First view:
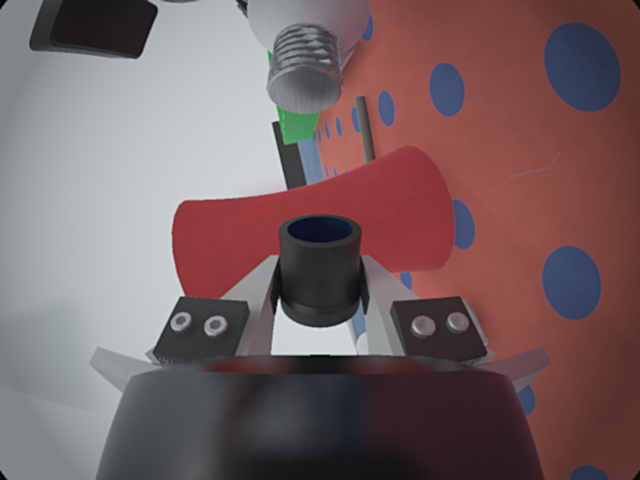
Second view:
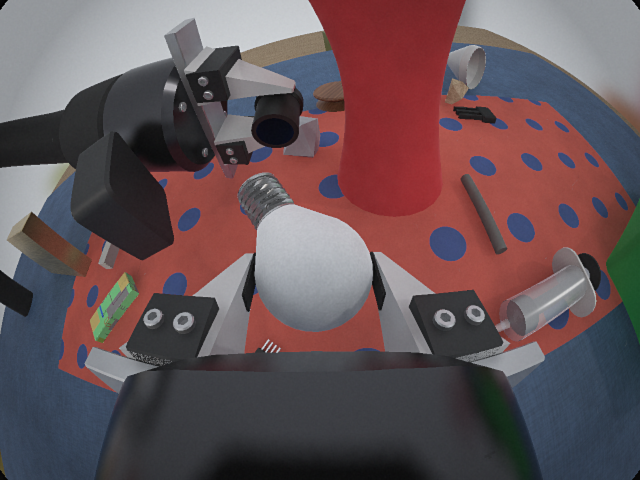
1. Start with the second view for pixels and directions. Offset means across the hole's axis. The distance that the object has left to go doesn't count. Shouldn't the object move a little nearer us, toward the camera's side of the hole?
No
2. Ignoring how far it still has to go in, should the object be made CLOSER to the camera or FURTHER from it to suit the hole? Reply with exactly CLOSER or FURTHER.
FURTHER
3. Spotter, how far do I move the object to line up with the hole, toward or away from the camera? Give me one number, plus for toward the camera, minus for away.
-2.4 mm
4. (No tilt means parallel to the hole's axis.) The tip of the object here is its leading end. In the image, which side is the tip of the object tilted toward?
Left
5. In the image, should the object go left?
No
